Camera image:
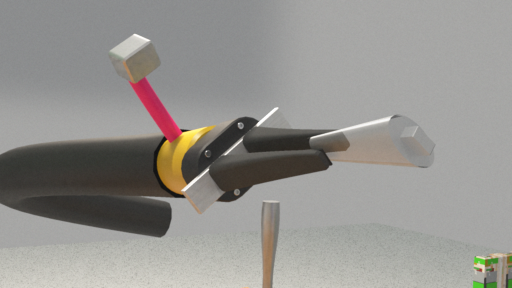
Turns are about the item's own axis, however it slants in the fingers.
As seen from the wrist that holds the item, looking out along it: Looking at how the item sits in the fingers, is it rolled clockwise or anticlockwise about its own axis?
Clockwise
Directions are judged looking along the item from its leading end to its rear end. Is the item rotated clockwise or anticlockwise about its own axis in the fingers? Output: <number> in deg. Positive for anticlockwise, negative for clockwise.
+15
